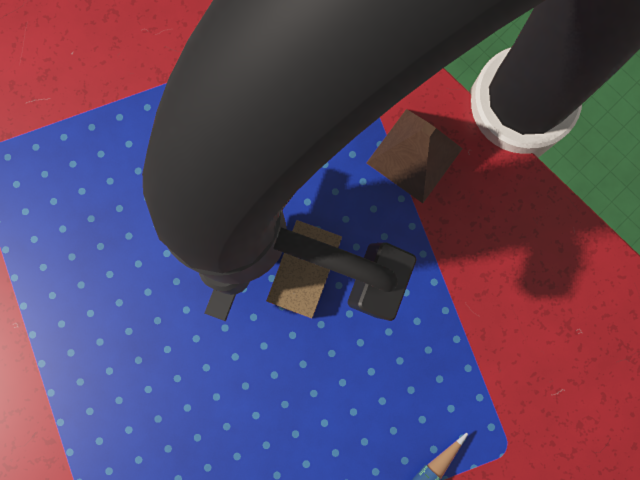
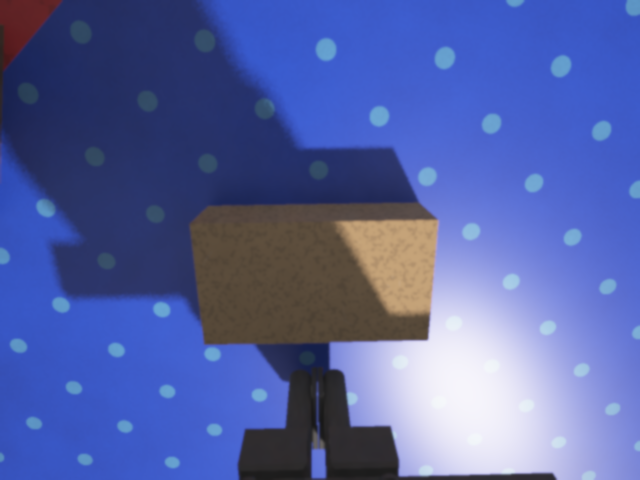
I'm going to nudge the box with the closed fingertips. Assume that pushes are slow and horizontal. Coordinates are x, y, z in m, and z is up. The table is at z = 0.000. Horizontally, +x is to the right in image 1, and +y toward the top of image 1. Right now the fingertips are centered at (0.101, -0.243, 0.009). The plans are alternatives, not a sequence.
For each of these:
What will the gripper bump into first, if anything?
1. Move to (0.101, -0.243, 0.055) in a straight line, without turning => Nothing
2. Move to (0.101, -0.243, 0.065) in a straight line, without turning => Nothing
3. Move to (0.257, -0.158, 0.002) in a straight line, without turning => The box
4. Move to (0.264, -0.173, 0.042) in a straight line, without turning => The box
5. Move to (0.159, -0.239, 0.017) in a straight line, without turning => The box
